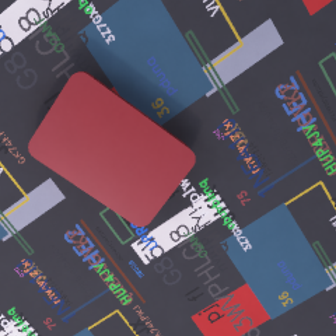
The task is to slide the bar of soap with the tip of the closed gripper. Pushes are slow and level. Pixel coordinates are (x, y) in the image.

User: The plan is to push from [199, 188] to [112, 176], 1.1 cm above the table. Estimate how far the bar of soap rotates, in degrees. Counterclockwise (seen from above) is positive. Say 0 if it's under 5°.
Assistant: -20
